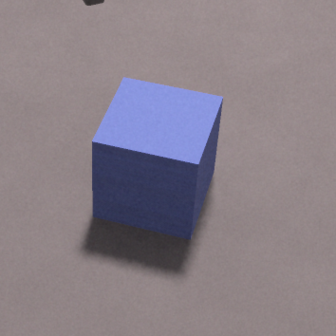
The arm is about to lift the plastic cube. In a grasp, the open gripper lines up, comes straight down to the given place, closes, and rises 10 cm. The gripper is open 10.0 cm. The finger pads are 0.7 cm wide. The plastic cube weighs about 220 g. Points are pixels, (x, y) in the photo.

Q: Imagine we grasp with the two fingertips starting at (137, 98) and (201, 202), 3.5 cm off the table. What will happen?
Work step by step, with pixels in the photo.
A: Way in: clear.
The fingers overlap it by 2.7 cm from their tips.
Width at the pads: 8.0 cm
Once gripped, the pads press on it about 15° from head-on.
Weight: about 220 g
Center of mass: (156, 157), 0.9 cm horizontally from the middle of where it's gripped
The pads can hold that.
Answer: It's held firmly, and lifts cleanly.
